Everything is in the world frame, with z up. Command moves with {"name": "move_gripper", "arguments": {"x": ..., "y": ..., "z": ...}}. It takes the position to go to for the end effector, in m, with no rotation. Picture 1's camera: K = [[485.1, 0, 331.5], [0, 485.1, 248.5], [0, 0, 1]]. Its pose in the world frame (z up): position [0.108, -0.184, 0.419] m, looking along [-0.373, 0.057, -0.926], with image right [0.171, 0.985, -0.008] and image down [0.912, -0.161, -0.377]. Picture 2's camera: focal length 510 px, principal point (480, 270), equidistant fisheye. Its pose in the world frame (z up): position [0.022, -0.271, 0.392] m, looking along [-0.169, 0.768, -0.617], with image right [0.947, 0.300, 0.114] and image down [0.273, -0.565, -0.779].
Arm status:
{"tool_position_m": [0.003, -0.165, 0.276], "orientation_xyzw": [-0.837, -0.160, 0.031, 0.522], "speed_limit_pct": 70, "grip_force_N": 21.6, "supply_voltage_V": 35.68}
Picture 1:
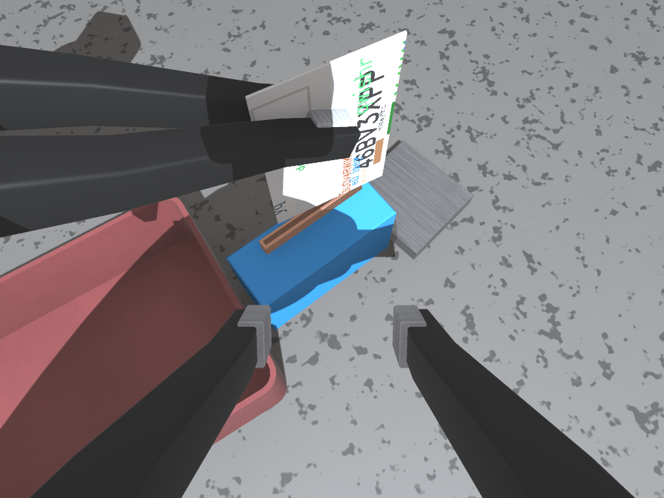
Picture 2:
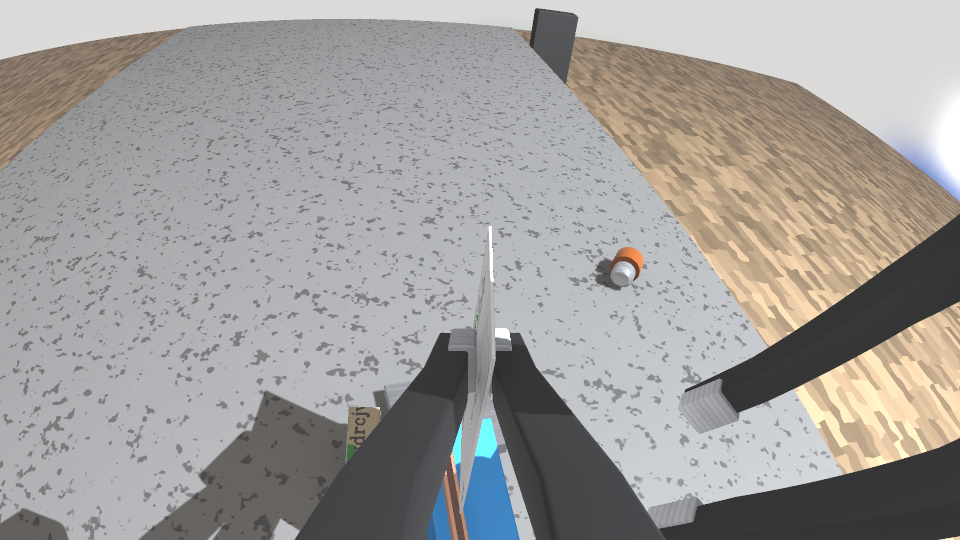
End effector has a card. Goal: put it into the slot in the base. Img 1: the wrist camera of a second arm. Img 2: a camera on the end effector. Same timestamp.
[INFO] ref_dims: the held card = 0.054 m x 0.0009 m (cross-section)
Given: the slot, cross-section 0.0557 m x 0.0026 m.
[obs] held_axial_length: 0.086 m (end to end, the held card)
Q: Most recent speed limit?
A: 70%
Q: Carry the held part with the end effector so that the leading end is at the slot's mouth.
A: {"name": "move_gripper", "arguments": {"x": 0.003, "y": -0.174, "z": 0.267}}
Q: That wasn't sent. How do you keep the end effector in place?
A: {"name": "move_gripper", "arguments": {"x": 0.003, "y": -0.165, "z": 0.276}}
